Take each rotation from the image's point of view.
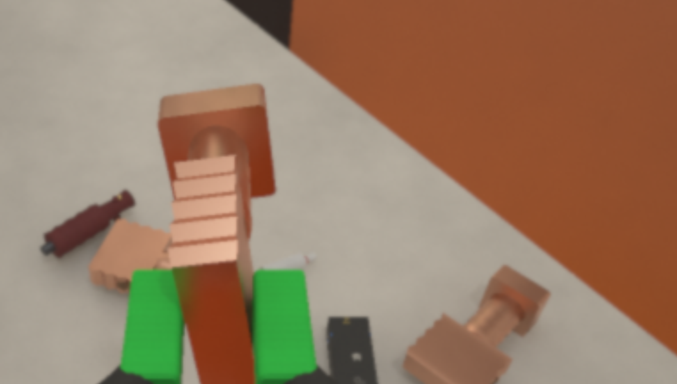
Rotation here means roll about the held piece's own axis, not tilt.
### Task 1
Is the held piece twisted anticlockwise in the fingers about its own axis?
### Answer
yes
